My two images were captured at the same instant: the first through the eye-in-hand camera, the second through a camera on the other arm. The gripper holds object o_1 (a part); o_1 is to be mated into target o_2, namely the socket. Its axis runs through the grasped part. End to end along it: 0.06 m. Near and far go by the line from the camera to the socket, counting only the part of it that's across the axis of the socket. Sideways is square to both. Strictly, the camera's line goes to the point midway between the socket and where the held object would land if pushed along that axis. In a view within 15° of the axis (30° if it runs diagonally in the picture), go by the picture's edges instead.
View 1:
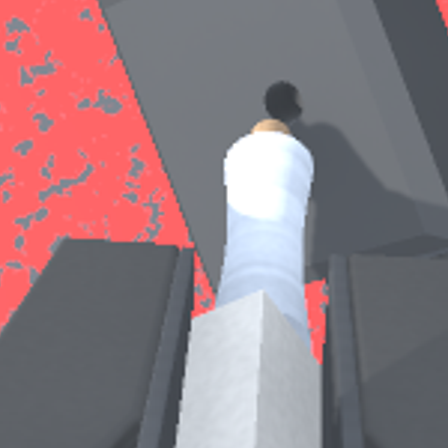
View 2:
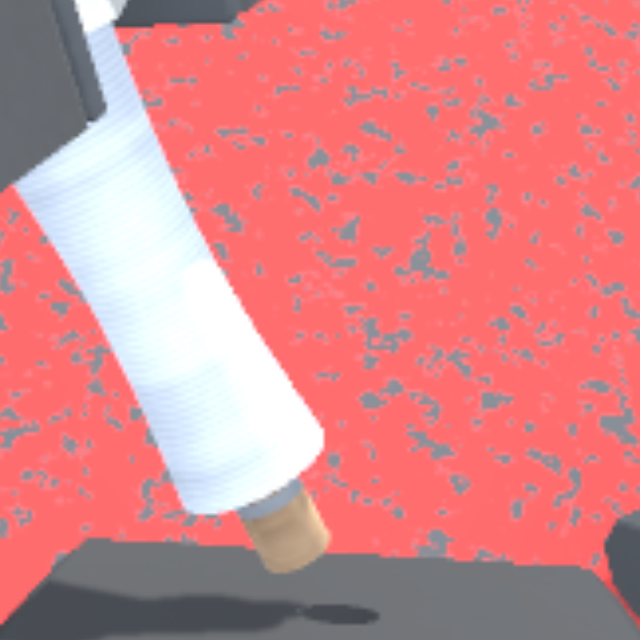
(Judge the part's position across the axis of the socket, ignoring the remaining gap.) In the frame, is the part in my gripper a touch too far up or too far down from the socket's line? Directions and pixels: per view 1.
down

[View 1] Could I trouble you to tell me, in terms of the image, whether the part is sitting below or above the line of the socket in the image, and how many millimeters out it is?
Below, 2 mm

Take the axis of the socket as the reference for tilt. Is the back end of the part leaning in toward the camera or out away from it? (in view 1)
toward

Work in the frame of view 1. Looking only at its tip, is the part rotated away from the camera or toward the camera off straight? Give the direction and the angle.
Away from the camera, 15°

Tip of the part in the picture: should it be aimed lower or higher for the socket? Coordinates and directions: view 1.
lower

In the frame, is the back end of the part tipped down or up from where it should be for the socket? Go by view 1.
down

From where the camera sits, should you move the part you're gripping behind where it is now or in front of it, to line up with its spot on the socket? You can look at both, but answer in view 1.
In front

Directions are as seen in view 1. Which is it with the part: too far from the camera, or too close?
Too far from the camera, 1 mm.
